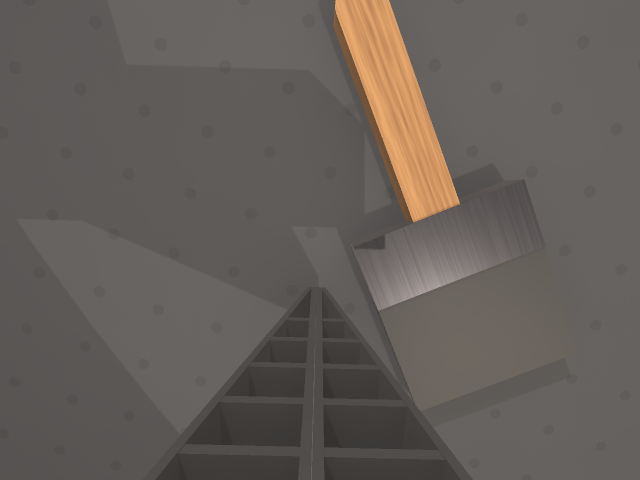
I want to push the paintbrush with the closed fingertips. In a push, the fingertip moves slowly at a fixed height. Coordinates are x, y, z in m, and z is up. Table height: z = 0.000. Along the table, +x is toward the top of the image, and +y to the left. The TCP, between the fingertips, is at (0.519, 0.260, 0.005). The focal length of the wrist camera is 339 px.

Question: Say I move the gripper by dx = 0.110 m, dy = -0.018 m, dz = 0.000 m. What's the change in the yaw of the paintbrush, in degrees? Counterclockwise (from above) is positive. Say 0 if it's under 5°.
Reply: -9

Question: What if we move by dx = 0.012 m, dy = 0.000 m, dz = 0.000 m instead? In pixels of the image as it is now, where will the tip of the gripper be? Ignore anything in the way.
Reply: (316, 276)

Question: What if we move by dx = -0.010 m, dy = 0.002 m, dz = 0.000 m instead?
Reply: (312, 330)
